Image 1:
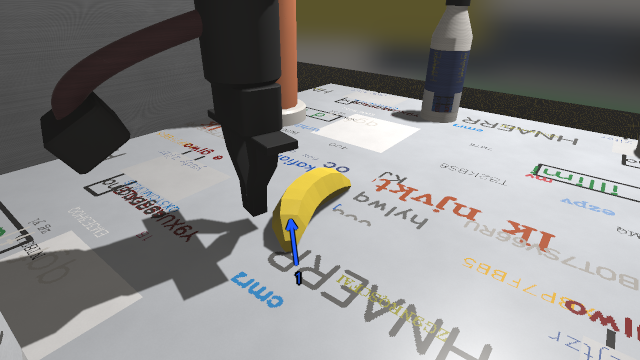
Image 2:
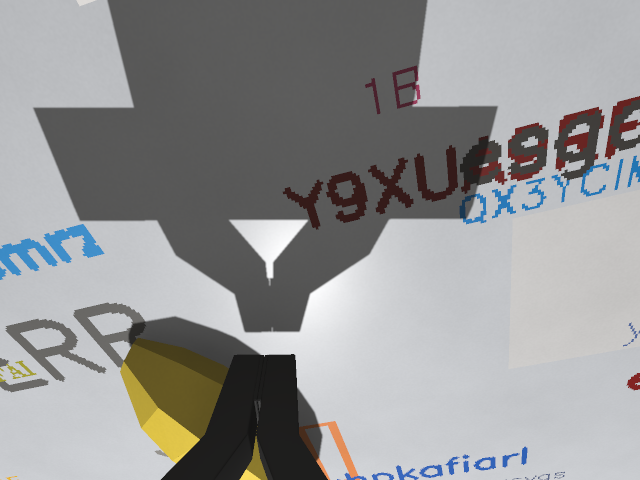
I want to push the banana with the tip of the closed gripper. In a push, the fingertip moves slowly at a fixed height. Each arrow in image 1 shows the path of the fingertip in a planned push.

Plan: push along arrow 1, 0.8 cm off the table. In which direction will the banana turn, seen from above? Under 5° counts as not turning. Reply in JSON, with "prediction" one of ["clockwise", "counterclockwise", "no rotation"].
{"prediction": "clockwise"}
